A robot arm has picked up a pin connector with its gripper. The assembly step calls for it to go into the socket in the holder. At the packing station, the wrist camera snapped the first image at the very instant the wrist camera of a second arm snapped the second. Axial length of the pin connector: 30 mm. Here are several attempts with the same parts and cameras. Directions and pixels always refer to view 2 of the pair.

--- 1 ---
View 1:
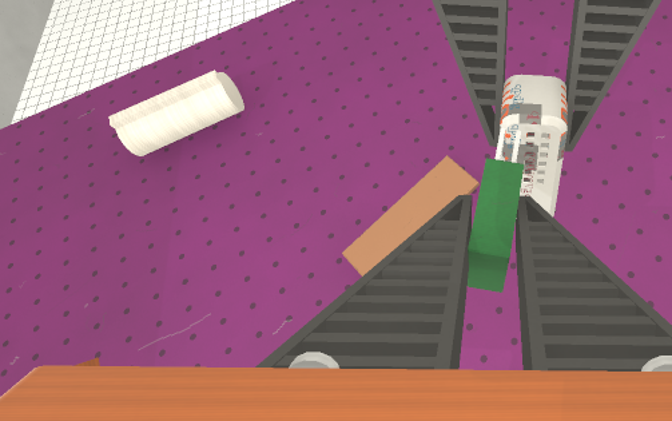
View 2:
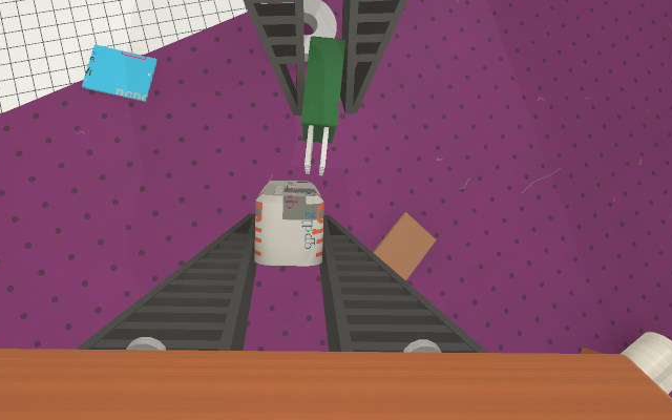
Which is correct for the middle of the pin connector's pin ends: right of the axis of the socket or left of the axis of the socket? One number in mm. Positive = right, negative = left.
7.1

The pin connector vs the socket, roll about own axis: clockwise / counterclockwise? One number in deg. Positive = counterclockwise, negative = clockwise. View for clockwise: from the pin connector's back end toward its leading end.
-3

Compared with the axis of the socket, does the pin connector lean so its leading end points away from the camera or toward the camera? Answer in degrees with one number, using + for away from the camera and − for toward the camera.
-10

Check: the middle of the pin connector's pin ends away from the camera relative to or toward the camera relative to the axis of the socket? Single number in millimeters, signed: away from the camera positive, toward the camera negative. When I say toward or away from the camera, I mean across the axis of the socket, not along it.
-8.8

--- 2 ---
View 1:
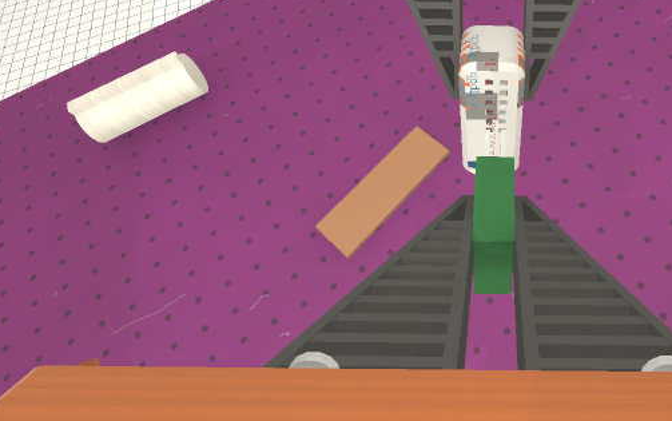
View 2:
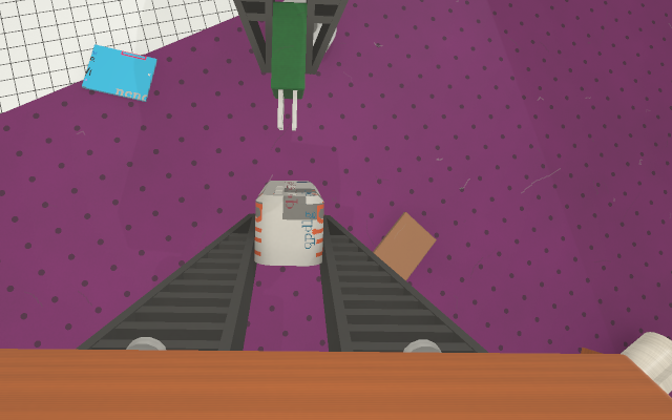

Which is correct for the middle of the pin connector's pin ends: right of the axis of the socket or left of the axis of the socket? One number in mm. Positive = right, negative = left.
0.0

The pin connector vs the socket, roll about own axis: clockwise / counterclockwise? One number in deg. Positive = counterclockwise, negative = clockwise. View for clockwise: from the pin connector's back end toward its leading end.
0

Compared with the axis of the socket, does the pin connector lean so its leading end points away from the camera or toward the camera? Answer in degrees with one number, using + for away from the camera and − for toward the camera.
0

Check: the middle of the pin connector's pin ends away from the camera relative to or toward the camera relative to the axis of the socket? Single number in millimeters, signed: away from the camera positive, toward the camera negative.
0.0

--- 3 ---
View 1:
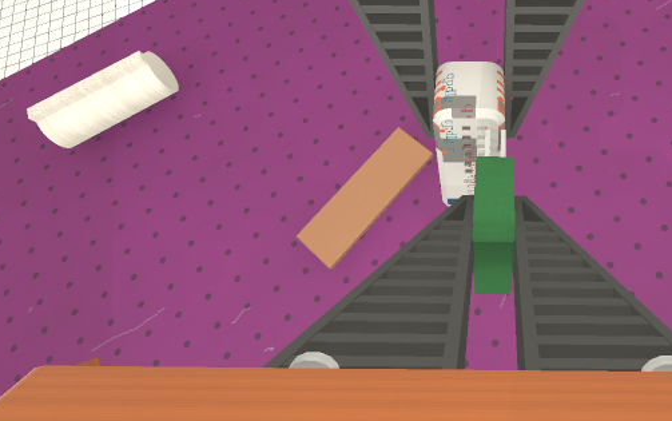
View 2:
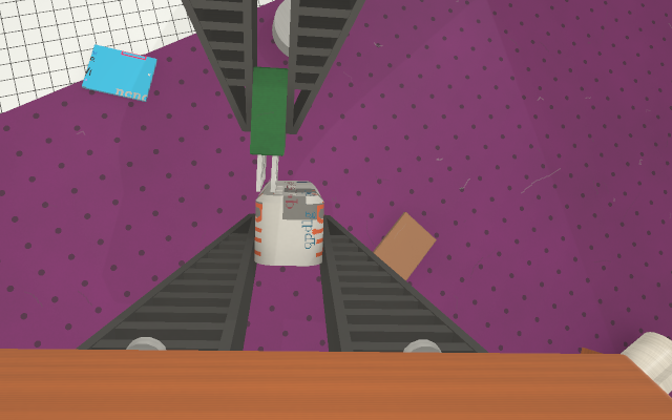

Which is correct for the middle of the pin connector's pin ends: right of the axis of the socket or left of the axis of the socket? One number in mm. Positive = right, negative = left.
-4.8

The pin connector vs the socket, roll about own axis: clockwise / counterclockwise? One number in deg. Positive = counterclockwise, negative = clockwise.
0

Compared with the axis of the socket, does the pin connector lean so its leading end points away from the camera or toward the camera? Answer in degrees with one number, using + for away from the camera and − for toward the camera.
5

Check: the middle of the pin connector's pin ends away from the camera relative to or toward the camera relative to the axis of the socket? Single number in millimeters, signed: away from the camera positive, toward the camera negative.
0.4

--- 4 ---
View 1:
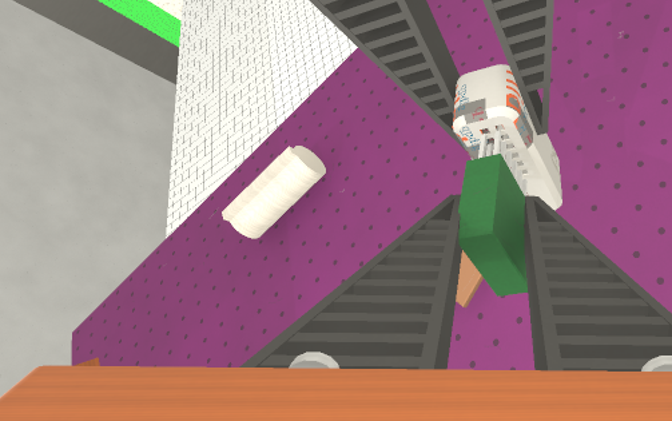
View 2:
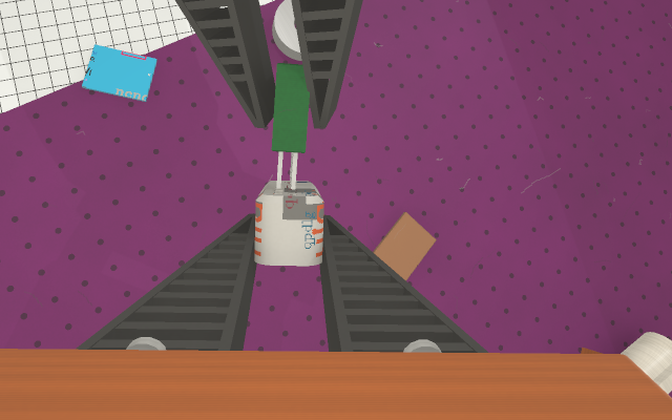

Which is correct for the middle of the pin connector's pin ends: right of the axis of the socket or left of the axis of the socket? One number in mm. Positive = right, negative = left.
-0.1

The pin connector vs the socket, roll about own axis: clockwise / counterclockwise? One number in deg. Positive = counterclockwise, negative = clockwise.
1

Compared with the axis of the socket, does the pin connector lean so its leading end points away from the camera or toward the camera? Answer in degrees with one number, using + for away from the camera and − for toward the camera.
5

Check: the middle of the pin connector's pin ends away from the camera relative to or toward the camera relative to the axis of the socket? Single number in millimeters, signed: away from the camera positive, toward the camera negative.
-0.2

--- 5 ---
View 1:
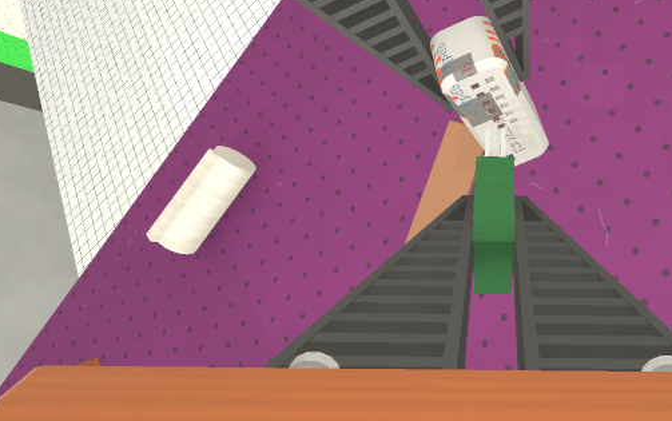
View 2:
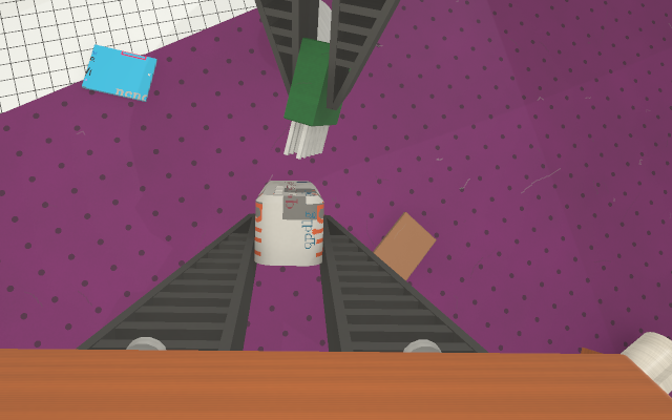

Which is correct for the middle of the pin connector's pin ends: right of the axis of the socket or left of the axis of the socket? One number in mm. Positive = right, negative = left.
4.7

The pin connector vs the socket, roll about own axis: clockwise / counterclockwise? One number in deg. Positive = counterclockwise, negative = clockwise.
-21

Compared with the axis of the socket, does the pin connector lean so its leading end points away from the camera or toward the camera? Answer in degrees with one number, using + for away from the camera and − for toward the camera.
9

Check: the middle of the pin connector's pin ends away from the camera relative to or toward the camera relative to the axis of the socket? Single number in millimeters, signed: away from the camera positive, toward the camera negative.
5.8
